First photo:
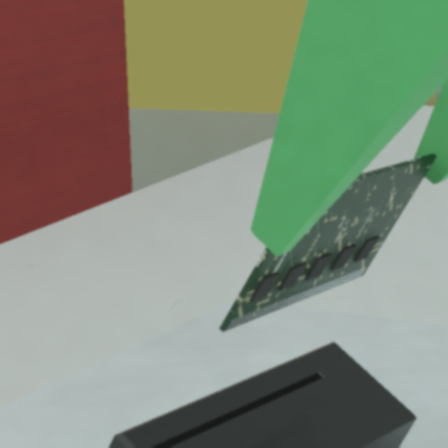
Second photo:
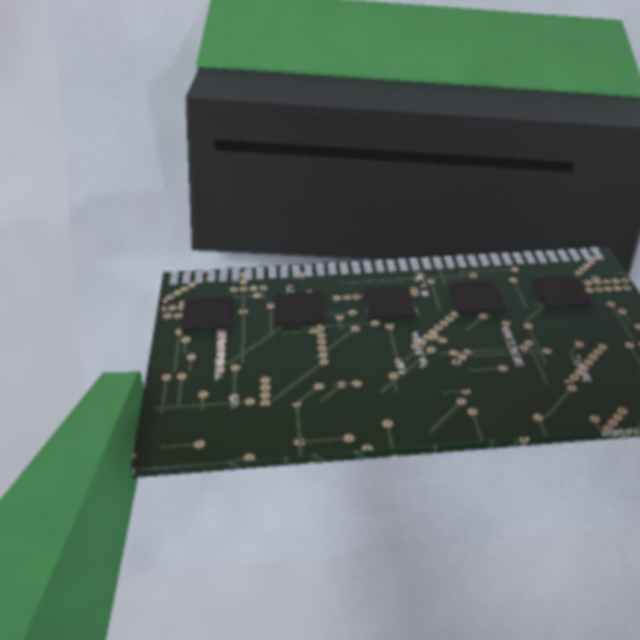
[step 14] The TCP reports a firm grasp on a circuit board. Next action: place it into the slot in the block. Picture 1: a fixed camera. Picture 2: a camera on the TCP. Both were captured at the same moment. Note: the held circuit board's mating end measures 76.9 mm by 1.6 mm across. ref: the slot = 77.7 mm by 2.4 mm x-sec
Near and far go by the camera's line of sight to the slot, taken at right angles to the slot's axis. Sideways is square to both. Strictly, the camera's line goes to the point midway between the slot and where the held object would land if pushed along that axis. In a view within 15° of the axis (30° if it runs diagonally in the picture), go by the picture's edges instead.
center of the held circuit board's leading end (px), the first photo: (296,300)
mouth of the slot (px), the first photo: (243,409)
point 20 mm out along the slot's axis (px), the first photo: (269,359)
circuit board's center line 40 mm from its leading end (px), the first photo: (364,186)
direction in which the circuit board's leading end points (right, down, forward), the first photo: [-0.43, 0.82, 0.39]
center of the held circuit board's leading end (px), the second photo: (392,262)
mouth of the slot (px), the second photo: (397,157)
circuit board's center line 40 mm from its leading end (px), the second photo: (433,423)
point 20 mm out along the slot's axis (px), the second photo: (402,199)
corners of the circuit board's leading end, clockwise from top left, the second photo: (173,270), (599,246), (597,254), (174,278)
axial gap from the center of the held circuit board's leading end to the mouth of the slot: 43.5 mm
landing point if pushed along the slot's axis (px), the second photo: (382,157)
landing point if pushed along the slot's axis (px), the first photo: (236,412)
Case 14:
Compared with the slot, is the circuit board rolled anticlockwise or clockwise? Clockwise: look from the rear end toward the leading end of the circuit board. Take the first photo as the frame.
anticlockwise
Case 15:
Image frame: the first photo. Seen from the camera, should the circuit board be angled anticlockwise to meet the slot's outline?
No
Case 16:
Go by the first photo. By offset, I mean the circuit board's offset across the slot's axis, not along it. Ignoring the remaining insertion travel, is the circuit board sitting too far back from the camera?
No.
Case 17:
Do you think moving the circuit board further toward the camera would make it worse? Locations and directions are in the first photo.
Yes
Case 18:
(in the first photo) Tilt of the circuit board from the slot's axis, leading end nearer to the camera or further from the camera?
nearer
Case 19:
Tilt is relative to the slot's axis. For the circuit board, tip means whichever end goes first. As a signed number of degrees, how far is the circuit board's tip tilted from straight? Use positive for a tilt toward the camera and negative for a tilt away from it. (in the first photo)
+5°
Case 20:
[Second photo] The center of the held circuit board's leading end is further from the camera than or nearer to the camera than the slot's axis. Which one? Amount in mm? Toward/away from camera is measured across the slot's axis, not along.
nearer, 0.4 mm
